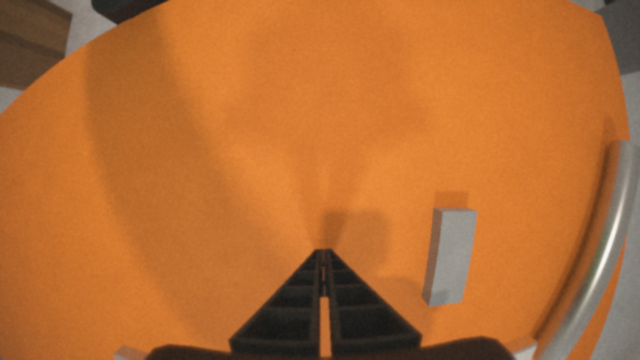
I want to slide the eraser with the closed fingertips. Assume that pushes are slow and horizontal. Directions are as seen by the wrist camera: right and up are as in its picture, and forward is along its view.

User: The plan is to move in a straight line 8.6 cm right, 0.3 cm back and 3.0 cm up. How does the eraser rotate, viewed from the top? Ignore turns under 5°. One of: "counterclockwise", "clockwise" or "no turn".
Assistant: clockwise
